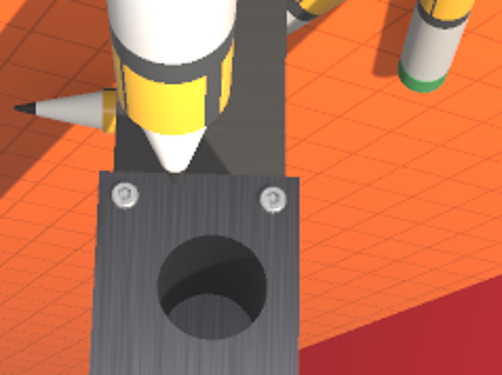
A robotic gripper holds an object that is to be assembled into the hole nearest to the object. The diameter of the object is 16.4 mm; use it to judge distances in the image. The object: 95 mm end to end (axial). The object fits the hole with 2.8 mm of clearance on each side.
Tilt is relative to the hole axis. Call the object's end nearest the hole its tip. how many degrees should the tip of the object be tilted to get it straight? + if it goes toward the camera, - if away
-2°

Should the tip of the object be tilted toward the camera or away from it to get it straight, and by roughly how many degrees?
Away from the camera, 2°

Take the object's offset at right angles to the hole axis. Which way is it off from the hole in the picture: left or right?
Left

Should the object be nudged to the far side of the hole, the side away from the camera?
No

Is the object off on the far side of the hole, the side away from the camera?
Yes
